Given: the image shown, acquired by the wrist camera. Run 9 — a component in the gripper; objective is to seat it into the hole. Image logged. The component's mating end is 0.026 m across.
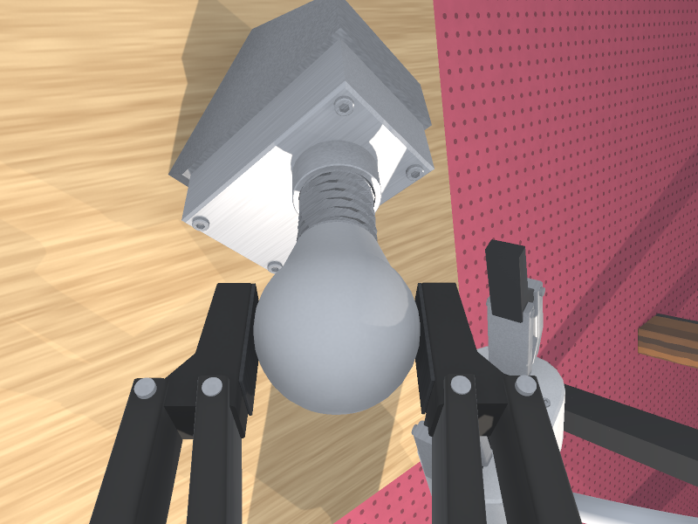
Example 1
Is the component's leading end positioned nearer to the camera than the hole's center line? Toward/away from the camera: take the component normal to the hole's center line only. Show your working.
Leading end at [336, 196], hole at [337, 199]
Gap along the axis ≈ 2.4 mm
Pushed straight in, it lands at [336, 191]
Its miss has a component of 8.3 px nearer to the camera
Scale that way ≈ 2.12 px/mm
Offset = 8.3 / 2.12 = 3.9 mm
Answer: yes

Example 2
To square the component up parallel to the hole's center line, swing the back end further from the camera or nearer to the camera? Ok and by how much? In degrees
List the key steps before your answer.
Leading end at [336, 196]
50 mm back along its center line: [337, 315]
If it were straight, that would be at [345, 317]
The difference has a component of 3.0 px nearer to the camera
At about 2.0 px/mm, that's 3.0 / 2.0 = 1.5 mm
Its back end leans asin(1.5 / 50) = 2° that way, so its leading end points further from the camera
Answer: further, 2°

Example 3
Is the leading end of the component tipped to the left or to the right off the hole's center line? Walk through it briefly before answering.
Leading end at [336, 196]
50 mm back along its center line: [337, 315]
If it were straight, that would be at [345, 317]
The difference has a component of 8.5 px to the left
At about 3.57 px/mm, that's 8.5 / 3.57 = 2.4 mm
Its back end leans asin(2.4 / 50) = 3° that way, so its leading end points to the right
Answer: right

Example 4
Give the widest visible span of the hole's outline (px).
77 px

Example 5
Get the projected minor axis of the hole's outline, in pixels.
56 px

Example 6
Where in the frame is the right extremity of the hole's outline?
[375, 197]

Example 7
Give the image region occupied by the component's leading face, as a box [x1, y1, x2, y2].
[302, 169, 371, 220]
